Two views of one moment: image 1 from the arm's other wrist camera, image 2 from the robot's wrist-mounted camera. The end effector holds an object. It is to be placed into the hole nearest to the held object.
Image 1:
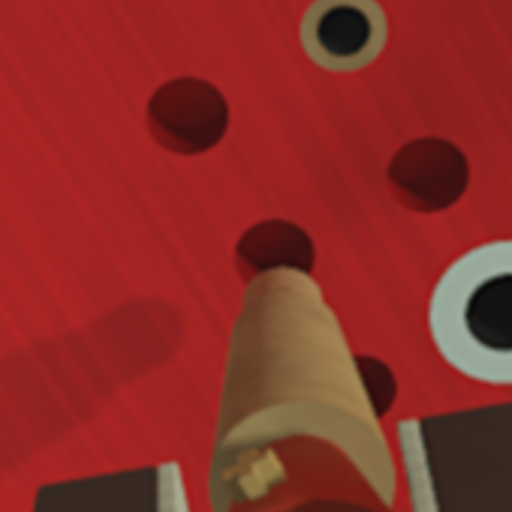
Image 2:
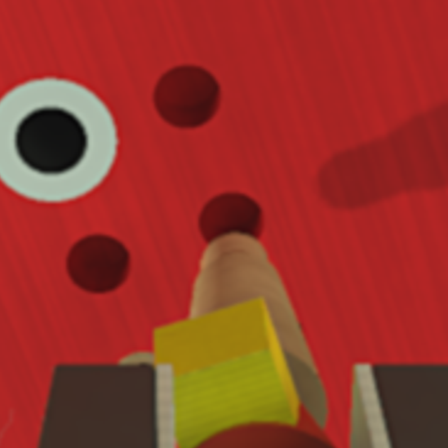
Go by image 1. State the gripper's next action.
It's lined up and straight, so guide it straight in.
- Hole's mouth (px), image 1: (274, 256)
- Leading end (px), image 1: (281, 303)
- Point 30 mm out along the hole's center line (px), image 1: (294, 440)
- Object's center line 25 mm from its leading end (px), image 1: (299, 469)
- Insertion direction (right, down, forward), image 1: [0.00, -0.39, 0.92]
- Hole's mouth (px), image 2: (231, 222)
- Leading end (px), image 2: (234, 262)
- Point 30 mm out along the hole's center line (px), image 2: (249, 374)
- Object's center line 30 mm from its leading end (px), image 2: (254, 431)
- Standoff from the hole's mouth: 8.9 mm
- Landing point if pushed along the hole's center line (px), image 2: (230, 223)
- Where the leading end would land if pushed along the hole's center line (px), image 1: (275, 255)
